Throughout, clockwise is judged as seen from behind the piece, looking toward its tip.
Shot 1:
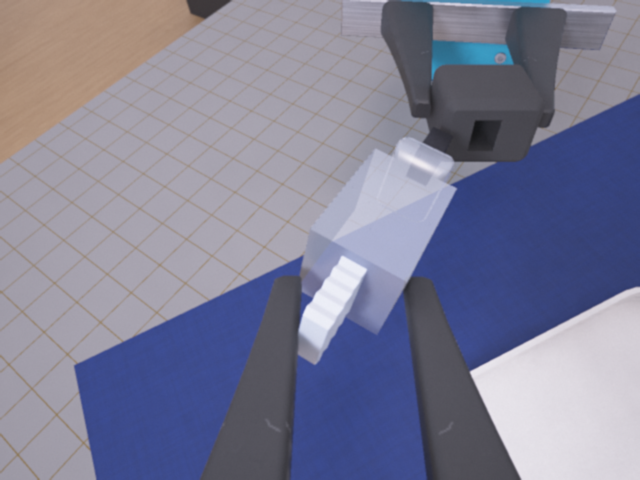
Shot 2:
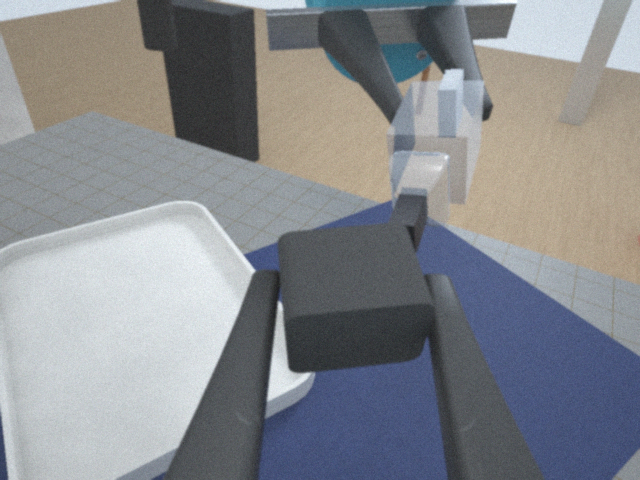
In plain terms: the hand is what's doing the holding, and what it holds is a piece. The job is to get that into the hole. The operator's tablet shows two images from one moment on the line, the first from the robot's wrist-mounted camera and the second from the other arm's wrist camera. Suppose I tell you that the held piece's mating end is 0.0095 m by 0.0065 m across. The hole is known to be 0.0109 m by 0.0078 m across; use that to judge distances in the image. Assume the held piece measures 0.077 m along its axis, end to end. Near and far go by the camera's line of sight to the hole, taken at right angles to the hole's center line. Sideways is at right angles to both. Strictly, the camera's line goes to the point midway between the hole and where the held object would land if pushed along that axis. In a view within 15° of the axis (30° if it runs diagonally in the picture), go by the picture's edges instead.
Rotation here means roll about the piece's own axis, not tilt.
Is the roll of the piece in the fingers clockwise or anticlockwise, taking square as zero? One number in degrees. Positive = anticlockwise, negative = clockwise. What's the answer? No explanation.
-11
